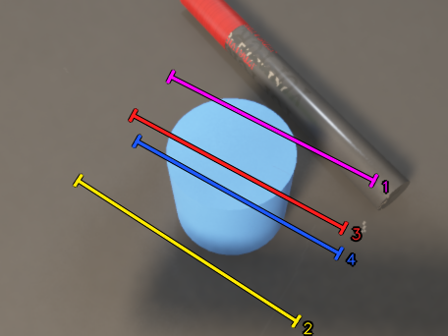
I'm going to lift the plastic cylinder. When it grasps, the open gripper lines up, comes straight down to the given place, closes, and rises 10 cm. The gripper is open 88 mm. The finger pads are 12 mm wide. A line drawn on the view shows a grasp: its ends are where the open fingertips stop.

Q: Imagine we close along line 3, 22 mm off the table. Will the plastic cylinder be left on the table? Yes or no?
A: No
